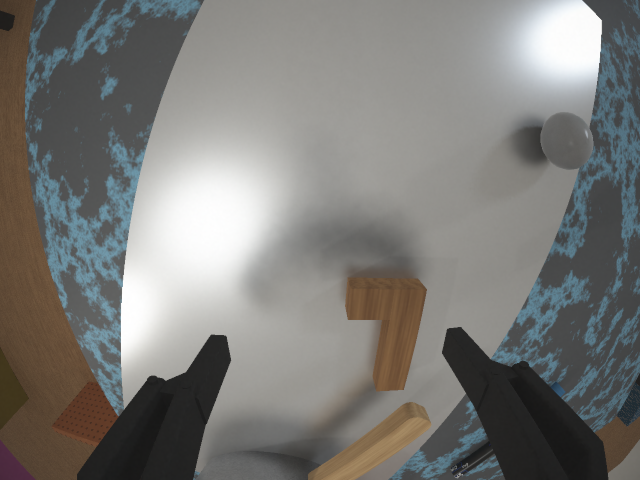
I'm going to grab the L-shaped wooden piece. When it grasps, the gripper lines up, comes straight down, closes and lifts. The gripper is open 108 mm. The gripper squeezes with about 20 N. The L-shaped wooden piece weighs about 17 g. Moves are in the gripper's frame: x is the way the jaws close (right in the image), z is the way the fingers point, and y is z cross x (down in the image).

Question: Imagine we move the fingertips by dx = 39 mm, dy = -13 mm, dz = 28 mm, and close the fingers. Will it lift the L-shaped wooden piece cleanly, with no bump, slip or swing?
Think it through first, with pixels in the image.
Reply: Open fingertips: (308, 301) and (486, 291)
Their height above the table: 11 mm
Way in: clear.
The fingers overlap it by 5 mm from their tips.
Width at the pads: 44 mm
Once gripped, the pads press on it about 5° from head-on.
Weight: about 17 g
Center of mass: (390, 329), 23 mm horizontally from the middle of where it's gripped
The pads can hold that.
Answer: Yes
